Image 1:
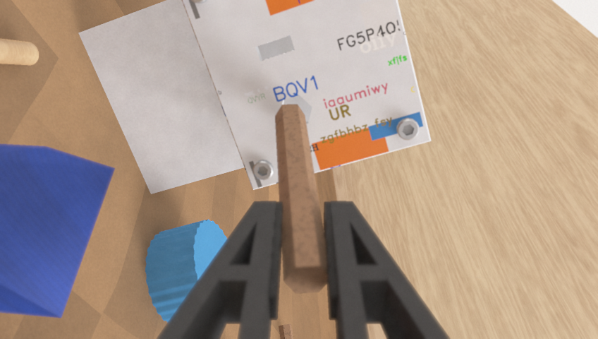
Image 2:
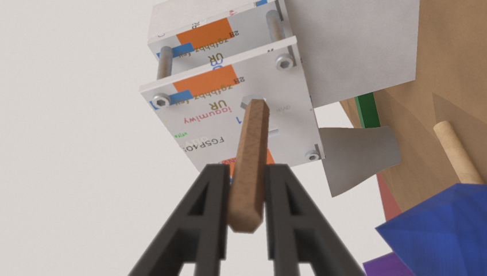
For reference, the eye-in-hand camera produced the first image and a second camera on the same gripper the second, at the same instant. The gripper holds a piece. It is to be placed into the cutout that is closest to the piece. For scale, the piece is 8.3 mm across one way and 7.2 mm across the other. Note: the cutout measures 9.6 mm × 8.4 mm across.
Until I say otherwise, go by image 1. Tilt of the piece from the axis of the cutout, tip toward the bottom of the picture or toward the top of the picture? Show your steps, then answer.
Tip at (289, 115)
50 mm back along its center line: (304, 254)
If it were straight, that would be at (255, 177)
The difference has a component of 83.7 px toward the bottom of the picture
At about 5.21 px/mm, that's 83.7 / 5.21 = 16.1 mm
Its back end leans asin(16.1 / 50) = 19° that way, so its tip points toward the top of the picture
Final answer: up
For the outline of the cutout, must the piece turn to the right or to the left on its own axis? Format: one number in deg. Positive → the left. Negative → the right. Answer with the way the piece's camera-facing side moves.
18
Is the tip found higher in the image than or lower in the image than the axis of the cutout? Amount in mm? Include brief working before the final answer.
Tip at (289, 115), cutout at (295, 111)
Gap along the axis ≈ 3.4 mm
Pushed straight in, it lands at (291, 113)
Its miss has a component of 1.6 px toward the bottom of the picture
Scale that way ≈ 3.51 px/mm
Offset = 1.6 / 3.51 = 0.5 mm
Final answer: 0.5 mm lower
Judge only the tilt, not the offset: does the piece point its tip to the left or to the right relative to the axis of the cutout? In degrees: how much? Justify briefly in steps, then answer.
Tip at (289, 115)
50 mm back along its center line: (304, 254)
If it were straight, that would be at (255, 177)
The difference has a component of 45.1 px to the right
At about 5.67 px/mm, that's 45.1 / 5.67 = 8.0 mm
Its back end leans asin(8.0 / 50) = 9° that way, so its tip points to the left
Final answer: 9° left
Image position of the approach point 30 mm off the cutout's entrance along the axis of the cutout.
(281, 139)
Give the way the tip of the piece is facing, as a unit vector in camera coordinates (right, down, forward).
[-0.08, -0.61, 0.79]
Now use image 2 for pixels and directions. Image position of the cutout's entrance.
(253, 103)
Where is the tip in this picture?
(257, 108)
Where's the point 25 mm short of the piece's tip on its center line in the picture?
(252, 145)
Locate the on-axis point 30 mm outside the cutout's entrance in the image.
(262, 171)
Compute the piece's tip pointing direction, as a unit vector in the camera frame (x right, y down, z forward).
[0.08, -0.49, 0.87]
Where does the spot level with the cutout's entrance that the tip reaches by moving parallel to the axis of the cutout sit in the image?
(256, 101)
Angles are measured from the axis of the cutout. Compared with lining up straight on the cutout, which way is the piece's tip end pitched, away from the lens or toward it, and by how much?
Away from the lens, 20°
